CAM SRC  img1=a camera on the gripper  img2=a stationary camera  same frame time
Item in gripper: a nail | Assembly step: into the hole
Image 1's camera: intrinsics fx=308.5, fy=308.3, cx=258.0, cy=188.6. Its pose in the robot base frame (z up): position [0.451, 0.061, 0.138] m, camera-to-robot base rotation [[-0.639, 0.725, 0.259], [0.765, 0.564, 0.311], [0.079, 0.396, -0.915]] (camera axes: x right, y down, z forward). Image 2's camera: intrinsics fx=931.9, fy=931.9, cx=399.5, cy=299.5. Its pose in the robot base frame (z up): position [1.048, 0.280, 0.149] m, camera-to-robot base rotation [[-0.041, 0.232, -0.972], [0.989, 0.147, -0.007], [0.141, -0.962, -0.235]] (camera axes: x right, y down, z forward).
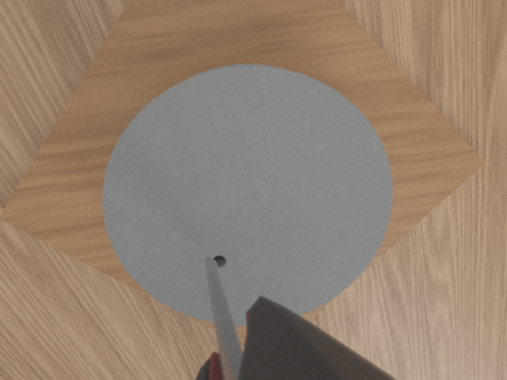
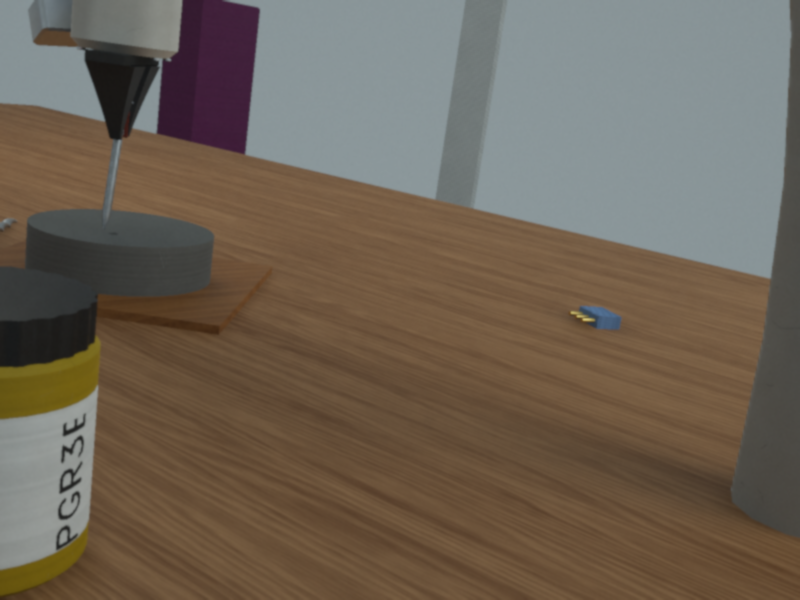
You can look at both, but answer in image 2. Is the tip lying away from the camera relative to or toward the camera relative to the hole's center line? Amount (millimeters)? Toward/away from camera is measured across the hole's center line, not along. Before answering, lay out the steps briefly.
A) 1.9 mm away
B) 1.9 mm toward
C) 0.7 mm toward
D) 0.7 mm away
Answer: Image 2: tip at (103, 229), hole at (112, 233)
Image 1: tip at (207, 257), hole at (219, 261)
Let g be the gap along the axis, d the offset away from image 2's camera, and s the offset to the right in image 2
s ≈ -5.2 mm
In image 2 it looks 1.8 mm out along the axis: 0.98 g + 0.2 d = 1.8
In image 1 it looks -1.7 mm out along the axis: 0.6 g - 0.77 d + 0.22 s = -1.7
Solving: g = 1.5 mm, d = 1.9 mm
=> A

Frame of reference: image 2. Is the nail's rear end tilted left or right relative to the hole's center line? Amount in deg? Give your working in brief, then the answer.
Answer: Tip at (103, 229)
50 mm back along its center line: (116, 145)
If it were straight, that would be at (109, 144)
The difference has a component of 7.3 px right
At about 1.81 px/mm, that's 7.3 / 1.81 = 4.0 mm
Its rear end leans asin(4.0 / 50) = 5° that way, so its tip points left
=> right, 5°

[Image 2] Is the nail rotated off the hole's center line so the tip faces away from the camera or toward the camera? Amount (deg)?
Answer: toward, 16°
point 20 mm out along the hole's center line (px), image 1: (216, 297)
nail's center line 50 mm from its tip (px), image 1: (226, 337)
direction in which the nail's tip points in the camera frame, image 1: [-0.25, -0.17, 0.95]
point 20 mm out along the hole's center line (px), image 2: (115, 199)
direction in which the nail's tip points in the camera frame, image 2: [-0.14, 0.99, -0.05]
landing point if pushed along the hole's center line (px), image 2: (103, 232)
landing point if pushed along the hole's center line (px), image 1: (208, 254)
